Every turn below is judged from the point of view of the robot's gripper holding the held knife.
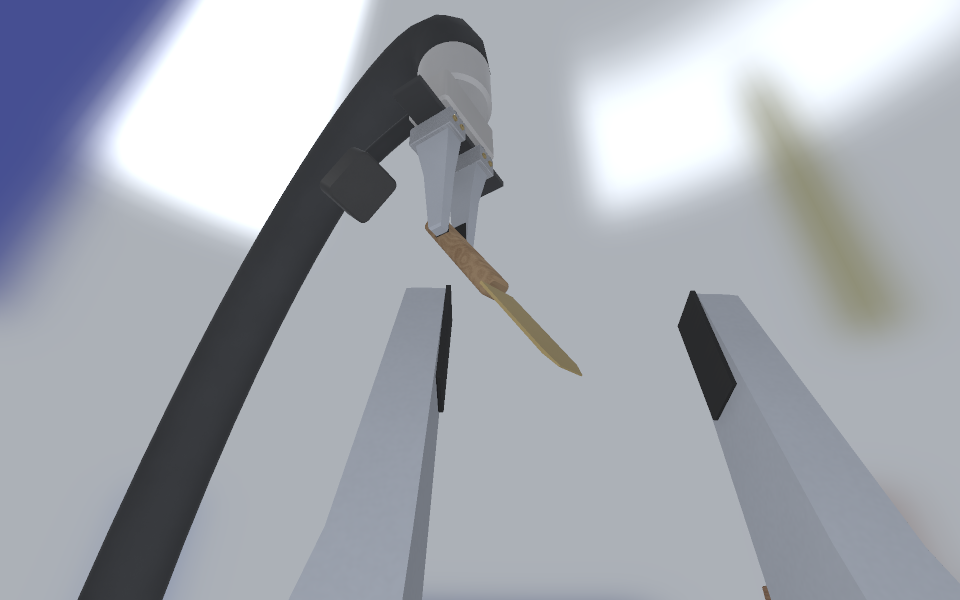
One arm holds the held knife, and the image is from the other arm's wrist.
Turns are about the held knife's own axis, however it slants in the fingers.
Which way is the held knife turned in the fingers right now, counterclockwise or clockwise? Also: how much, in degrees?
12 deg clockwise
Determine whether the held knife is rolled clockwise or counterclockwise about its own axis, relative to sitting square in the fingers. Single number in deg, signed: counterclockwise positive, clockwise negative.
-12
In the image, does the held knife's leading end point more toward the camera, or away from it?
Toward
